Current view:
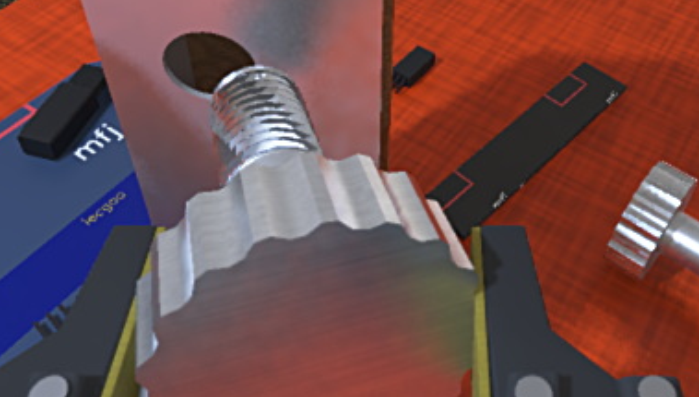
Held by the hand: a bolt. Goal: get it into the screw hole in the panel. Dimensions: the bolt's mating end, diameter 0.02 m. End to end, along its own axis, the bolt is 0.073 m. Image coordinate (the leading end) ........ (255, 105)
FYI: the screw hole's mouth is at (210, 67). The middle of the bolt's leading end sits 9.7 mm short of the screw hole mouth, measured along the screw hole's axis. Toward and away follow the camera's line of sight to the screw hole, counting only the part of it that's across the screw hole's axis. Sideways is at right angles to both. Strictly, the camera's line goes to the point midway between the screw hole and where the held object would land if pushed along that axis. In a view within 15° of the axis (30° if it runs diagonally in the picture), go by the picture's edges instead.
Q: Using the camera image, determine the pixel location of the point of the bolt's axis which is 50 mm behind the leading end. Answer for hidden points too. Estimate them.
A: (295, 255)
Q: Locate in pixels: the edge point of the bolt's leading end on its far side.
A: (248, 141)
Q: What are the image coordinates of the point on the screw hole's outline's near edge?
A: (218, 34)
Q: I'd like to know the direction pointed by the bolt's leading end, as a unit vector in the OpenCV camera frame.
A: [-0.31, -0.46, 0.83]
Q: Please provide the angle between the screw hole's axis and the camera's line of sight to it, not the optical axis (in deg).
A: 45 degrees
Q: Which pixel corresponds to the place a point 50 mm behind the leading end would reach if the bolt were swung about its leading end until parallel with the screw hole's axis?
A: (205, 318)
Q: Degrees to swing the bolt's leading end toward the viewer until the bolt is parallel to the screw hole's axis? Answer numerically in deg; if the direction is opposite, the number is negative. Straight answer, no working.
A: 20
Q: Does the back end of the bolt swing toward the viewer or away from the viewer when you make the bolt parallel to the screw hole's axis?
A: Away
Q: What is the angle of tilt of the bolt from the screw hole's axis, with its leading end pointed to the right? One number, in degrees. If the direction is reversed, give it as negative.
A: -12
